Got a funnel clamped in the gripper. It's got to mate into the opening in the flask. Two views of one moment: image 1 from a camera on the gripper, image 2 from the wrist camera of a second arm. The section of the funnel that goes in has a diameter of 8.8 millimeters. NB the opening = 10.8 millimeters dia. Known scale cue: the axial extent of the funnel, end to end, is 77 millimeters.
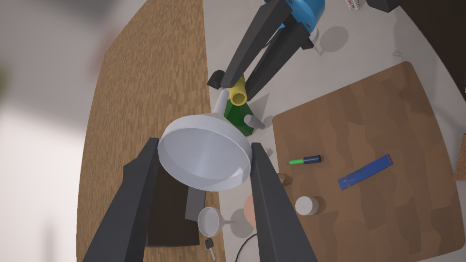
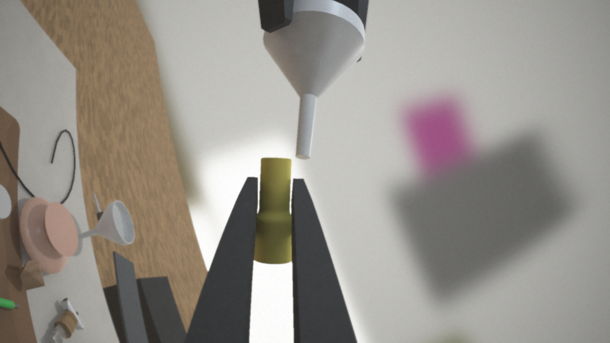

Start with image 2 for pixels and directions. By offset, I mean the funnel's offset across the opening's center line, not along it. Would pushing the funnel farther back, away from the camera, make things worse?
Yes
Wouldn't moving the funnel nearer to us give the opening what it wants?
Yes
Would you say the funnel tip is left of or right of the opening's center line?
right
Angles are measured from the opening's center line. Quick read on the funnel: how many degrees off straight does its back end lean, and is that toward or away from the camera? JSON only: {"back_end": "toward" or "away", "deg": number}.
{"back_end": "away", "deg": 12}
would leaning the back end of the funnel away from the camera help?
no
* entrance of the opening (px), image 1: (238,98)
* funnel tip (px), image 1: (224,93)
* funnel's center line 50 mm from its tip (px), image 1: (212,133)
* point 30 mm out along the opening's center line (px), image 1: (242,118)
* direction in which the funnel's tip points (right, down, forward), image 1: [0.16, -0.65, 0.74]
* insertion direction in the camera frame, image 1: [-0.05, -0.59, 0.80]
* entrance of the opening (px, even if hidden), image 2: (276,158)
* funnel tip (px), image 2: (302,157)
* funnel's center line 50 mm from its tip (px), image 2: (311,69)
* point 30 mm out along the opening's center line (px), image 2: (279,96)
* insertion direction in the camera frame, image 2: [-0.03, 1.00, -0.06]
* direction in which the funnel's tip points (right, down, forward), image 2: [-0.09, 0.96, -0.27]
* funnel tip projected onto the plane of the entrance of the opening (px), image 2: (302,160)
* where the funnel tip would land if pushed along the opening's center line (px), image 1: (224,92)
